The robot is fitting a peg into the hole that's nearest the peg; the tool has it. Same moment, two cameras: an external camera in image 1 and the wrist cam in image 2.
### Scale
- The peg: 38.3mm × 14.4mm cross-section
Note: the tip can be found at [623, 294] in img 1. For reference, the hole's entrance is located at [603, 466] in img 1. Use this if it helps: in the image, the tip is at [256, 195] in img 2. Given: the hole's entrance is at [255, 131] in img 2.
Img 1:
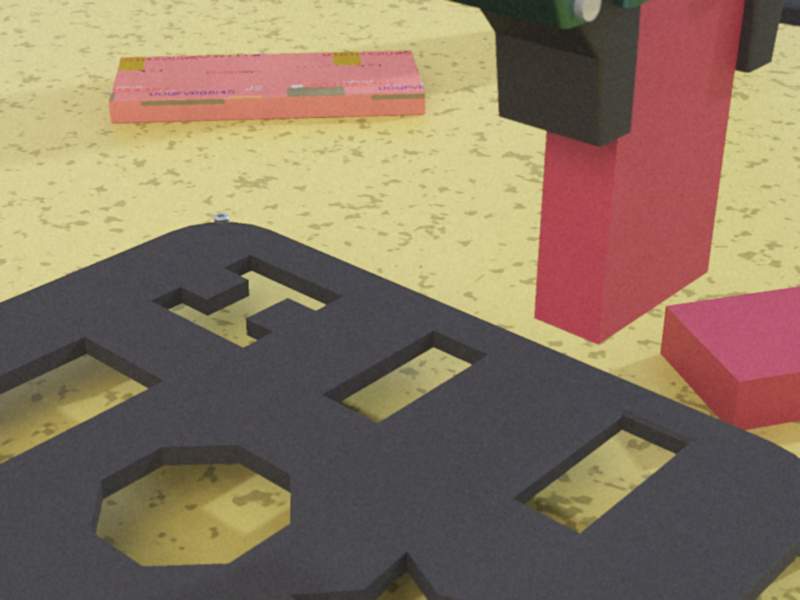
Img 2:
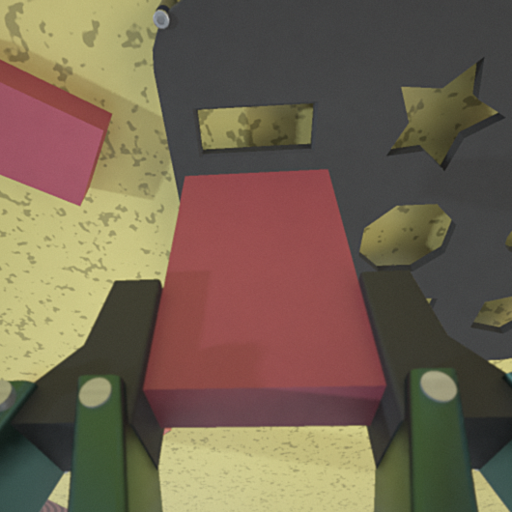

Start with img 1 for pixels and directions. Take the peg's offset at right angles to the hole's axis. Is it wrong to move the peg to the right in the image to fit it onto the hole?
Yes
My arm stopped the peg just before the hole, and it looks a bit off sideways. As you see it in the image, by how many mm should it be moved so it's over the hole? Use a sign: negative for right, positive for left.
+1 mm
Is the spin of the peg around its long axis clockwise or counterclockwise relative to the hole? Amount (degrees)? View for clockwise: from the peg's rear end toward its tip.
0°
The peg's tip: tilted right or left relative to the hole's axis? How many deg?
0°
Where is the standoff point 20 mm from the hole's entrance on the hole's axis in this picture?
[611, 384]
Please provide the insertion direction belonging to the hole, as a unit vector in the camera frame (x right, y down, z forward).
[-0.01, 0.88, 0.48]
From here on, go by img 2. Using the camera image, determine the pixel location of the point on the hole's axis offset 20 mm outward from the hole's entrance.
[257, 160]
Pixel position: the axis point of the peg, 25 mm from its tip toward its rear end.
[258, 255]
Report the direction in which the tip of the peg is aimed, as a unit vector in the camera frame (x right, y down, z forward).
[0.02, -0.72, 0.69]
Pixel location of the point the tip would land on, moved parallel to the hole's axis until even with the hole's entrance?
[254, 130]
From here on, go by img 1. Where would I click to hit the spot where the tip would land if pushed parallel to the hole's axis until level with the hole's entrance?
[606, 466]
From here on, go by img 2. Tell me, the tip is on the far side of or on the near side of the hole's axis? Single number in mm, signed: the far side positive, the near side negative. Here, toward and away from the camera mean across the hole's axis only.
0
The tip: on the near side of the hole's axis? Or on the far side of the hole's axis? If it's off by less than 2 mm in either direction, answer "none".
none
